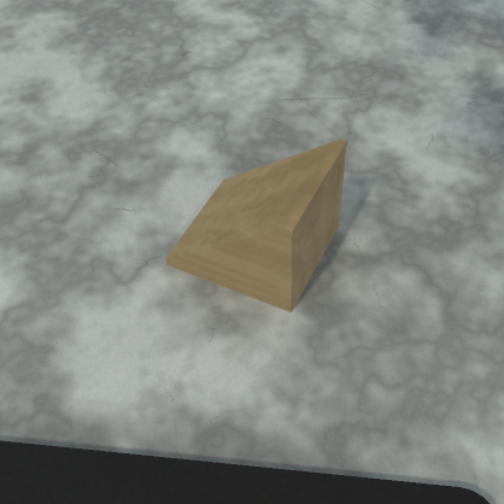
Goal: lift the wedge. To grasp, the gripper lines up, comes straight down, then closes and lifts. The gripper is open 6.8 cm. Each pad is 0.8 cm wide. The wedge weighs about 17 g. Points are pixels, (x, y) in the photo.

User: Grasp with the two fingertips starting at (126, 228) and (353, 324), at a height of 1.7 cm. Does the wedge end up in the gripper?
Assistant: No
